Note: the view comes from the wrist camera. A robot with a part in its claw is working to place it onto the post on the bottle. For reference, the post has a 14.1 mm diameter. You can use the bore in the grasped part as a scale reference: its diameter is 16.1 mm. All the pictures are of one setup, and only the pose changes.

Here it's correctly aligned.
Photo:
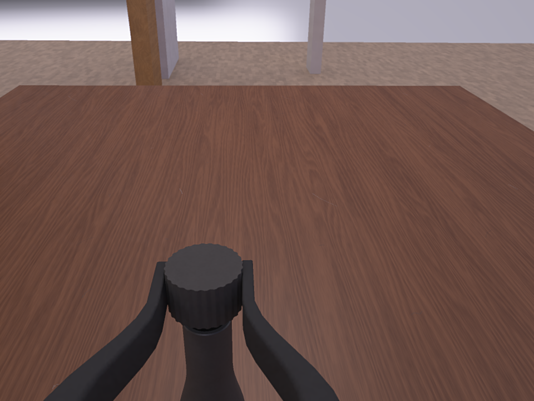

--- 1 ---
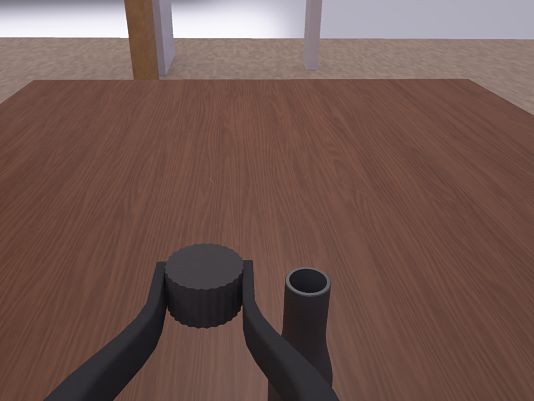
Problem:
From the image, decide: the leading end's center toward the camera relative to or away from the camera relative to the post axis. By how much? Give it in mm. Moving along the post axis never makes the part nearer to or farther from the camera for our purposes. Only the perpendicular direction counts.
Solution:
toward, 12.8 mm
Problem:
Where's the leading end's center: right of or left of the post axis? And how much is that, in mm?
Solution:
left, 29.8 mm
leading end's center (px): (205, 302)
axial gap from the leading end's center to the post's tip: 2.3 mm

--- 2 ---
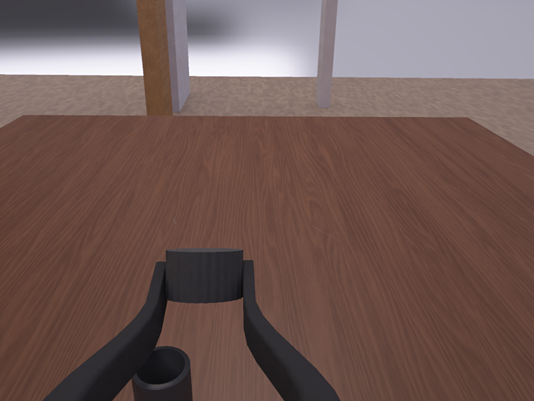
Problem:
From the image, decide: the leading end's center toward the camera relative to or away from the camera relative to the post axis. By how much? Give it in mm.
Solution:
away, 15.5 mm
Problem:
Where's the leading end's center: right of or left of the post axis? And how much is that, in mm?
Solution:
right, 12.2 mm
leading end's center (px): (204, 296)
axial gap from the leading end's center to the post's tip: 7.1 mm

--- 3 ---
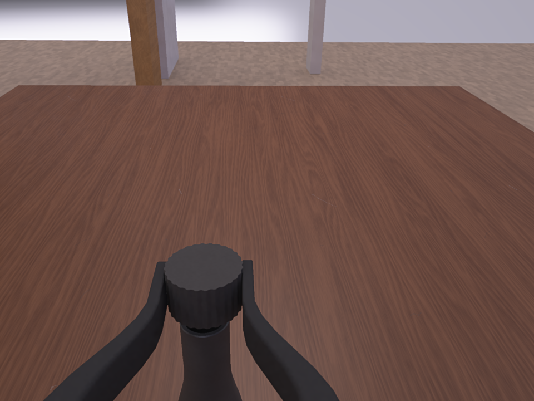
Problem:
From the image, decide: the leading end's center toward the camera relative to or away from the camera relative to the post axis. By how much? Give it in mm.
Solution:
away, 0.4 mm
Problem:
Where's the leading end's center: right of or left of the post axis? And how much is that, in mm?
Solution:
right, 0.7 mm
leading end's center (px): (205, 302)
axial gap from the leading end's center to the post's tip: 5.5 mm

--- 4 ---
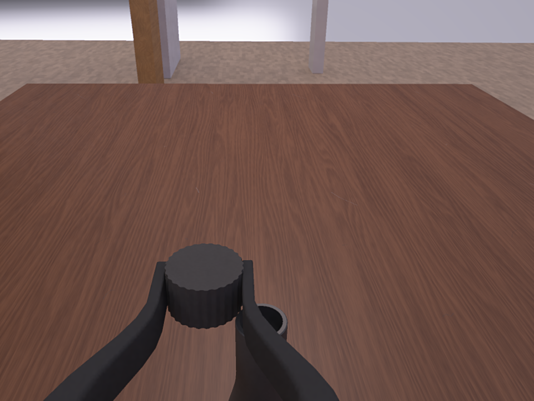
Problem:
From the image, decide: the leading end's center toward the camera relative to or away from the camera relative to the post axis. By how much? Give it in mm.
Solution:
away, 7.3 mm
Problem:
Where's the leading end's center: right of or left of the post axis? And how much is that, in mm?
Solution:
left, 15.1 mm
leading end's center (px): (205, 302)
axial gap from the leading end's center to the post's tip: 0.7 mm

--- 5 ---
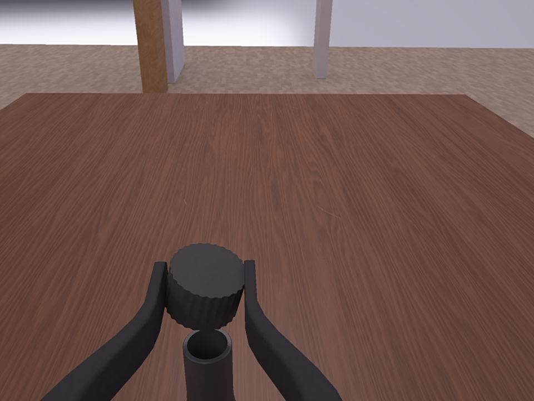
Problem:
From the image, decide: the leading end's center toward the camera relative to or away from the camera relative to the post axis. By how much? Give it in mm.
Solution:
away, 3.9 mm
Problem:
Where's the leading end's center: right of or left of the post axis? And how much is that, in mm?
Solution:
left, 1.0 mm
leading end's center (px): (201, 301)
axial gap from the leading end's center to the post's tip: 12.2 mm
